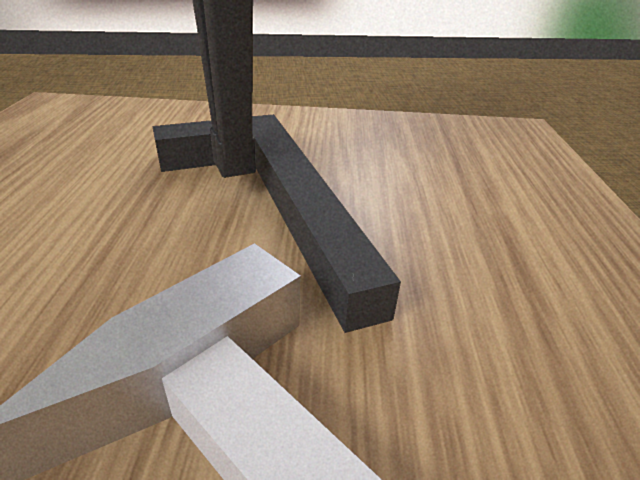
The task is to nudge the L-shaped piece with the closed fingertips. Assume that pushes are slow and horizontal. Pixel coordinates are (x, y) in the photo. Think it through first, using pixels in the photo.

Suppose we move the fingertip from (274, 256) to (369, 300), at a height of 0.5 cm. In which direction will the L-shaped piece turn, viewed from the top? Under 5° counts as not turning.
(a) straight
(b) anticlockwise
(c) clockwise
Center of mass: (273, 180)
Looking along the push, its line passes 4.6 cm right of the center of mass.
Pushing on the right turns it counterclockwise.
Answer: b
